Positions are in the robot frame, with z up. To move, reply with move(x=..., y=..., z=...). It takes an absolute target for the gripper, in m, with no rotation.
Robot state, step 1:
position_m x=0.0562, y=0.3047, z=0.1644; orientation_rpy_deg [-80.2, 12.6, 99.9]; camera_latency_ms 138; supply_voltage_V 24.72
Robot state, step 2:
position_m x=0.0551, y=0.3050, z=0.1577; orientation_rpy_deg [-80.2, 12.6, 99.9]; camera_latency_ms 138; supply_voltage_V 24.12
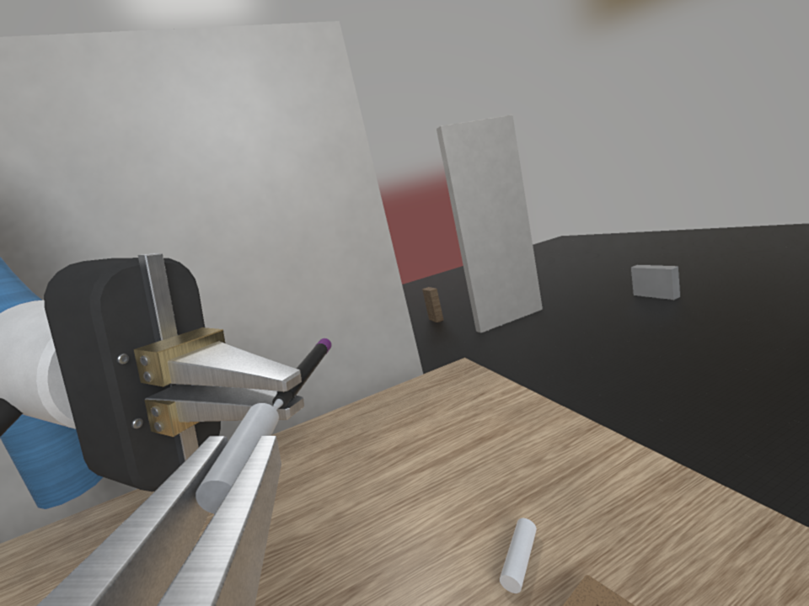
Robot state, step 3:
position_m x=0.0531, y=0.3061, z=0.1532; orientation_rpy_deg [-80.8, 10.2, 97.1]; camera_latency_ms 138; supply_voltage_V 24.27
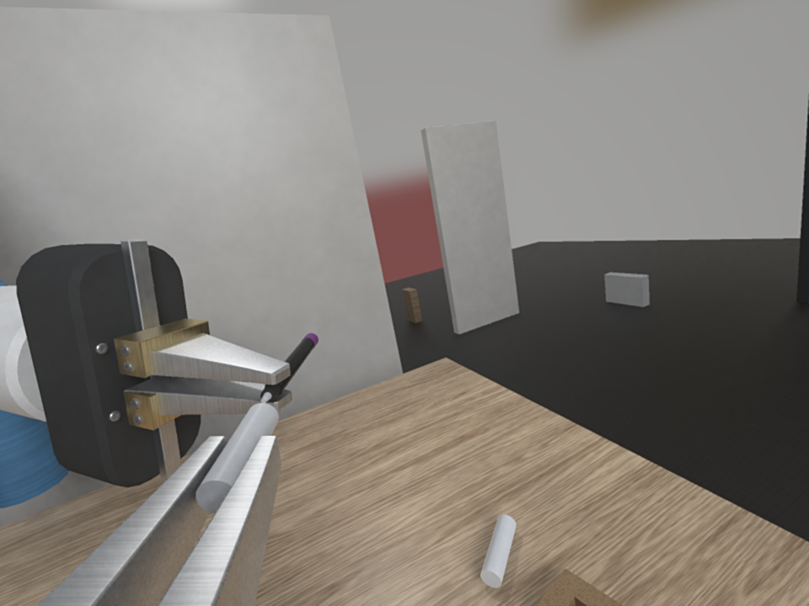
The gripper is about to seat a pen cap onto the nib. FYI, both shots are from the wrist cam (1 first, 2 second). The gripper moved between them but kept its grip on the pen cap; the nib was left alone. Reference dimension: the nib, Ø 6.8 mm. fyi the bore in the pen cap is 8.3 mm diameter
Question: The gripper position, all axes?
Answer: x=0.0531, y=0.3061, z=0.1532
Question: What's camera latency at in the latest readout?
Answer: 138 ms
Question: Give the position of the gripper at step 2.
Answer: x=0.0551, y=0.3050, z=0.1577
